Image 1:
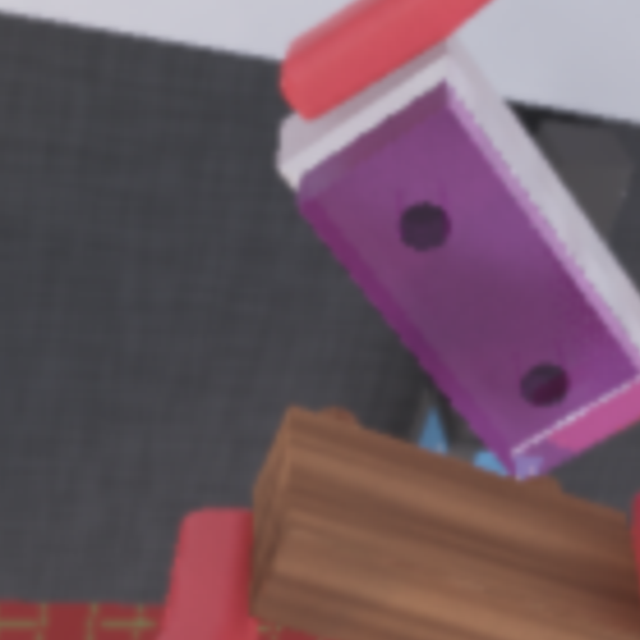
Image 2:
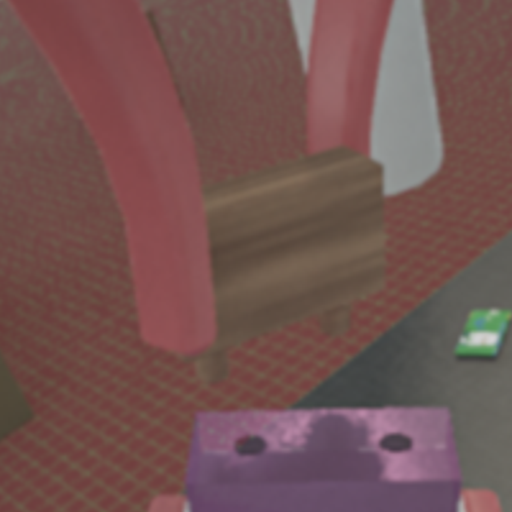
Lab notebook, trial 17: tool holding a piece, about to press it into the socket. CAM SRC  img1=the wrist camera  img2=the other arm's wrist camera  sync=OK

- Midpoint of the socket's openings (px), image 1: (486, 308)
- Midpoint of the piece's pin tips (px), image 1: (436, 459)
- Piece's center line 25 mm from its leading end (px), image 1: (455, 614)
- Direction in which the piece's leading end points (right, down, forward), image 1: [-0.06, -0.53, 0.85]
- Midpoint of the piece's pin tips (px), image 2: (276, 352)
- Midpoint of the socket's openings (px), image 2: (322, 444)
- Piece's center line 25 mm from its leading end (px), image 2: (262, 200)
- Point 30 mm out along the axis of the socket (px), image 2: (319, 264)
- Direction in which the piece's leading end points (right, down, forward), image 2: [0.06, 0.78, 0.62]
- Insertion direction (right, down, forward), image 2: [0.02, 0.79, 0.62]
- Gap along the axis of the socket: 9.3 mm
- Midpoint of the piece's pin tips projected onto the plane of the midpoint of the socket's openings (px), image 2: (278, 402)
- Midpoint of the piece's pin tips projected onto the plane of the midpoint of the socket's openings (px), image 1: (432, 413)
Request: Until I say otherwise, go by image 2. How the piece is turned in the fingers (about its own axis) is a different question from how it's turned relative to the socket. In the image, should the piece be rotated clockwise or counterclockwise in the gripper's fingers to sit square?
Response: counterclockwise
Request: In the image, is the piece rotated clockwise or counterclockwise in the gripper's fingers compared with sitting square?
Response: clockwise
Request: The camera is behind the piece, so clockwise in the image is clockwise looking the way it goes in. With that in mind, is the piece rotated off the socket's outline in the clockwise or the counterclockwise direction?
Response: It's rotated off in the counterclockwise direction.
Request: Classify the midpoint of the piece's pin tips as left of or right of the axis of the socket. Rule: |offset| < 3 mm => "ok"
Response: Left
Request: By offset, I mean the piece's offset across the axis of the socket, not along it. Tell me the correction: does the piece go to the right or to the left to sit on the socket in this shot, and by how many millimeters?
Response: To the right, 6.7 millimeters
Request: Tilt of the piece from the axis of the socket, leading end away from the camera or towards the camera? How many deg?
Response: 0°
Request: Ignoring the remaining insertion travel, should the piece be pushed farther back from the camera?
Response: No.
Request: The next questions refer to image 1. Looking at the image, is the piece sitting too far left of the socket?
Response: Yes
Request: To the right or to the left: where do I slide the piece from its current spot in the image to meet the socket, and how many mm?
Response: To the right, 6.8 mm
